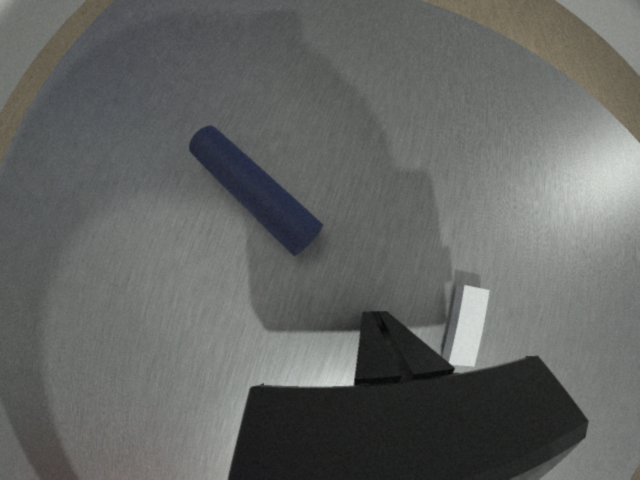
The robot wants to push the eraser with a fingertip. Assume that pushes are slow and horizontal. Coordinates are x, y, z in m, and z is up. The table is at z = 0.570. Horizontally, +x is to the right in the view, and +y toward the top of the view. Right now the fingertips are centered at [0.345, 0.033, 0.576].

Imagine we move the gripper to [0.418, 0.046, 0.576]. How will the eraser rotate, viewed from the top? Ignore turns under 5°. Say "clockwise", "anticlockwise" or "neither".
clockwise

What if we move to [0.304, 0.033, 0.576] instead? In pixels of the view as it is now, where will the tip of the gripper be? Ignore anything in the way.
[304, 318]
